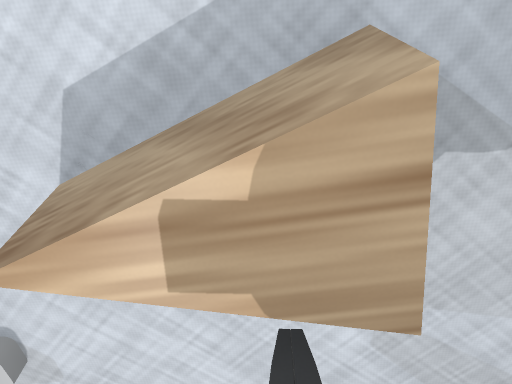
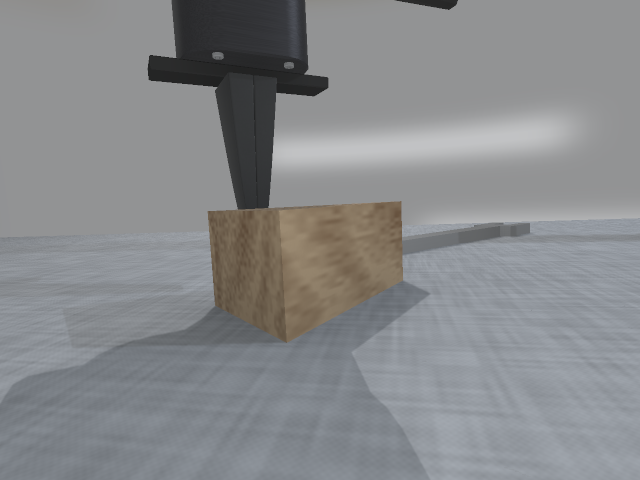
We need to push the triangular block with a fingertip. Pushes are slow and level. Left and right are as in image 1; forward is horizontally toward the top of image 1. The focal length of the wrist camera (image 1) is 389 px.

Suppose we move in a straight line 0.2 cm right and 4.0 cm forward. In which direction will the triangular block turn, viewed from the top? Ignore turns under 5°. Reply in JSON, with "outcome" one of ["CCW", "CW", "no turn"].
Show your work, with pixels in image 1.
The push goes from (288, 342) to (304, 229).
In image 1, it goes mostly up.
The center of mass is at (262, 191). Projected to the push's height, it's at (262, 204).
The push's line passes right of the center of mass.
Pushing up, right of the center of mass, turns it counterclockwise.
Answer: {"outcome": "CCW"}

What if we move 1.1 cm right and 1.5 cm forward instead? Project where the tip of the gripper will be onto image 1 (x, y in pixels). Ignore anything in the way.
(330, 305)

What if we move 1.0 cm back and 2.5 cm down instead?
(283, 304)
